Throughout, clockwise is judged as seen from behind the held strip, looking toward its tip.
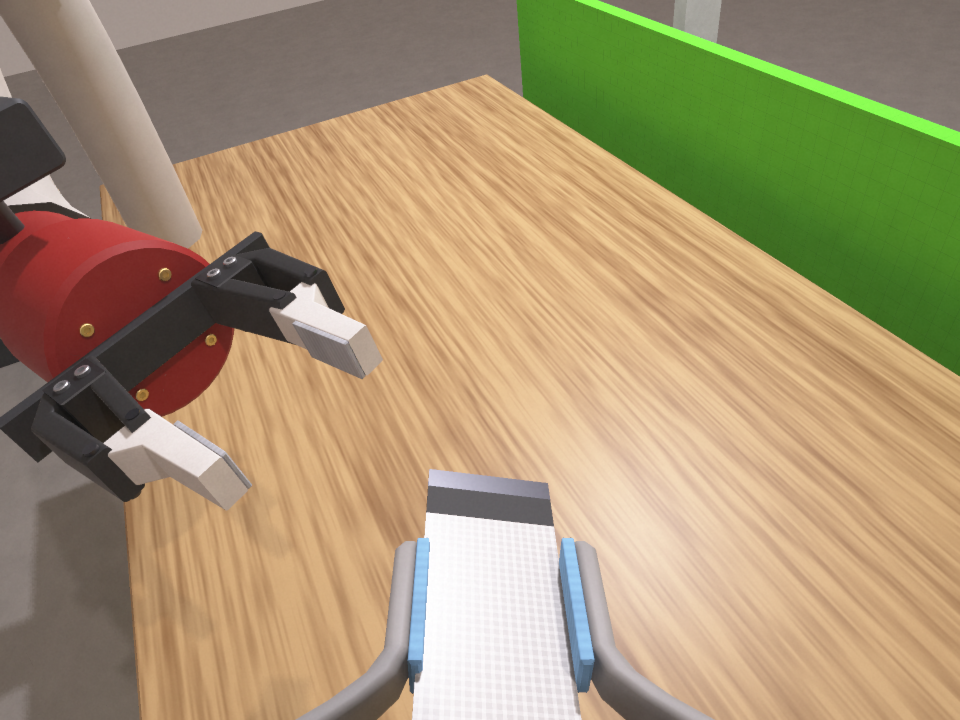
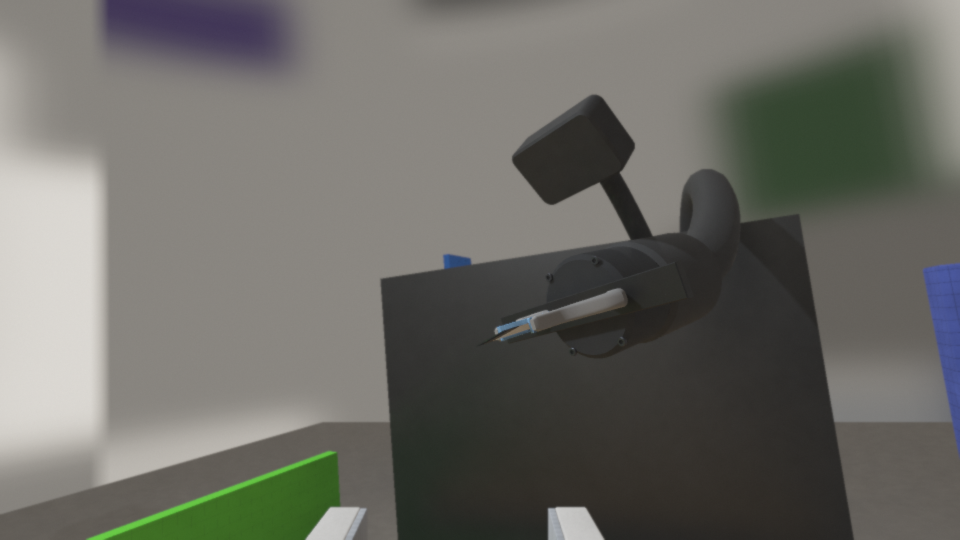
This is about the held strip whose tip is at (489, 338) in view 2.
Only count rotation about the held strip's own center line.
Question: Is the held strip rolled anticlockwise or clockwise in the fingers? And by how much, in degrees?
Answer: clockwise, 9°
